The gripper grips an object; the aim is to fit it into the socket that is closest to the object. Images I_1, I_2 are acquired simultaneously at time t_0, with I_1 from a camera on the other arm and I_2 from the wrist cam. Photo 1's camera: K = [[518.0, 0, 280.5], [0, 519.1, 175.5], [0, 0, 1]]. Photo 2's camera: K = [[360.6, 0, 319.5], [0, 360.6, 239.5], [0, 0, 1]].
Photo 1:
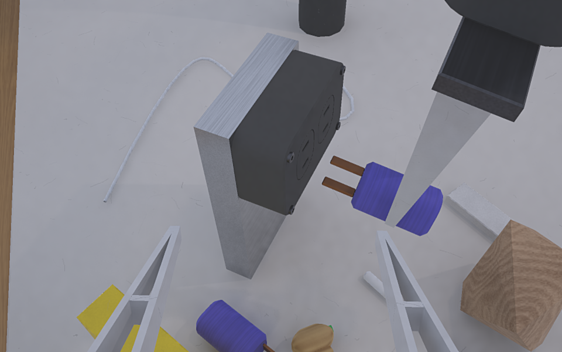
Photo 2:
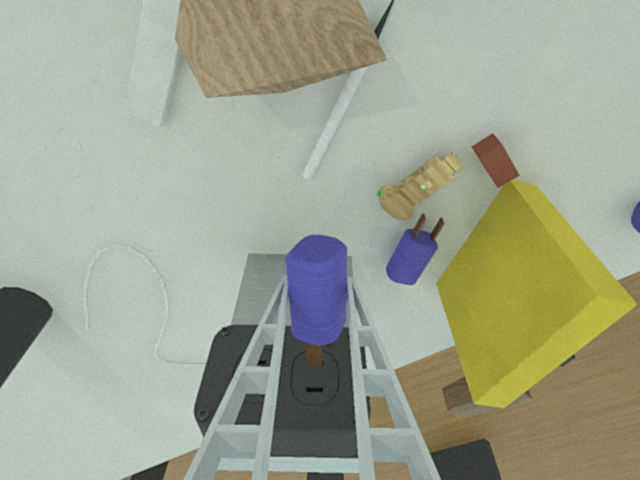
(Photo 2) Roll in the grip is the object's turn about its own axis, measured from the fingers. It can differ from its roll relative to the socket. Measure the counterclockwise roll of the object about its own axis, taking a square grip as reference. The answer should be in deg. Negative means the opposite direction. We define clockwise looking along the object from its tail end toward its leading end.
-23

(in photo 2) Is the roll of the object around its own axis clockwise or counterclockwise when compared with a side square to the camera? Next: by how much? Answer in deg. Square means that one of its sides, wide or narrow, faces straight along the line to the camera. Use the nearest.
clockwise, 25 deg

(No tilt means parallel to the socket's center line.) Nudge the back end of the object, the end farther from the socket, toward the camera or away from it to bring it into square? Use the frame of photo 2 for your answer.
Toward the camera

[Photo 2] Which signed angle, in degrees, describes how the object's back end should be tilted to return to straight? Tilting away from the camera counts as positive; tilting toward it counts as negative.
-10°

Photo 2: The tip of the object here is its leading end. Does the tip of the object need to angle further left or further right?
Further left

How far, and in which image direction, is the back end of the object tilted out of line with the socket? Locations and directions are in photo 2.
3° to the left

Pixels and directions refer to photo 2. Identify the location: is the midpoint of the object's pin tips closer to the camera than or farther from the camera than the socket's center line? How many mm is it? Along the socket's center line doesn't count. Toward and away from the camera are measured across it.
farther, 2.6 mm

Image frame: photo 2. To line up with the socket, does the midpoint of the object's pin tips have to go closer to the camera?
yes

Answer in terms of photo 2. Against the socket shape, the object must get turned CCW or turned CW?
CCW

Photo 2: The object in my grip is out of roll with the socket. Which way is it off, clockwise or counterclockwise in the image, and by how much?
Clockwise, by 22°.
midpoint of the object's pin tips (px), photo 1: [327, 169]
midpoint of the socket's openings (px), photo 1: [305, 155]
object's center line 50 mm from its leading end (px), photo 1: [424, 210]
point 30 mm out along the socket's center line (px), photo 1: [363, 174]
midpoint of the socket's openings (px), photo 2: [314, 375]
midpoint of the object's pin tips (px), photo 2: [320, 355]
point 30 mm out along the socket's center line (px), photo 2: [315, 336]
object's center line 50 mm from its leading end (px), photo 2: [317, 258]
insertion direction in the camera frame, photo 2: [-0.02, 0.77, 0.64]
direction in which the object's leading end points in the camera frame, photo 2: [0.03, 0.86, 0.50]
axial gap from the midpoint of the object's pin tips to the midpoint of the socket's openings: 12.6 mm
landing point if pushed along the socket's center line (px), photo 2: [320, 370]
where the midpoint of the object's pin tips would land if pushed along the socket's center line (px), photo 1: [303, 161]

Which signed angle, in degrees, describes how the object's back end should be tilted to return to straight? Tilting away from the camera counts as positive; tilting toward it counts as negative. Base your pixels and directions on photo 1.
-10°

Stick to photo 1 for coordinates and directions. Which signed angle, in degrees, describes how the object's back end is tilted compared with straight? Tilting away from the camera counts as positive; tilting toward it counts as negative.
+10°
